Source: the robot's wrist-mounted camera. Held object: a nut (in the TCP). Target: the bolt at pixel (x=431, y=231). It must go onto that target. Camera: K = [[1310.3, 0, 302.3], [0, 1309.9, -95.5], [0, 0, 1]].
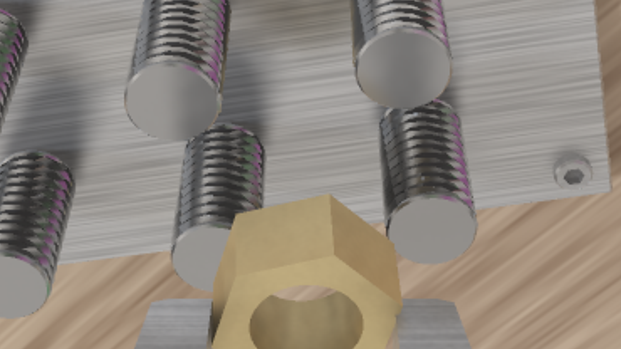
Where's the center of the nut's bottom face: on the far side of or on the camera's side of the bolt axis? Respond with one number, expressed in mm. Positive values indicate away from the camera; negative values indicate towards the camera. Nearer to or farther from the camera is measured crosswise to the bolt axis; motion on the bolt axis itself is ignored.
-4.2

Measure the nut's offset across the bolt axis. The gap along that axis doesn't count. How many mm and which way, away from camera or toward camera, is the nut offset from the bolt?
4.2 mm toward the camera.

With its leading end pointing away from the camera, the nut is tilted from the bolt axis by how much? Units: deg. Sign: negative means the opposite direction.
-1

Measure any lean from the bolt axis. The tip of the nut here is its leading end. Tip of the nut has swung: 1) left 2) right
1

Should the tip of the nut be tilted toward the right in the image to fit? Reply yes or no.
yes

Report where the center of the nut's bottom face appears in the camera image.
(302, 261)

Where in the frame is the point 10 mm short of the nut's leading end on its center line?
(306, 325)

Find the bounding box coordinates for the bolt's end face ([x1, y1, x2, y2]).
[386, 196, 477, 266]

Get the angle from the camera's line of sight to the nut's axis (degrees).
44

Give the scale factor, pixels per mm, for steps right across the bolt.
8.0

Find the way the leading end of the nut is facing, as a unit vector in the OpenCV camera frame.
[-0.04, -0.48, 0.87]

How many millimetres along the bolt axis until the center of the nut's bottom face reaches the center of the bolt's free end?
8.8 mm

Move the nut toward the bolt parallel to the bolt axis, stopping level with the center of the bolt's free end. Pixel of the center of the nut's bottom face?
(303, 211)

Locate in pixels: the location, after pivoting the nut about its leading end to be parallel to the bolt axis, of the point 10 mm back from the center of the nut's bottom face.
(302, 324)
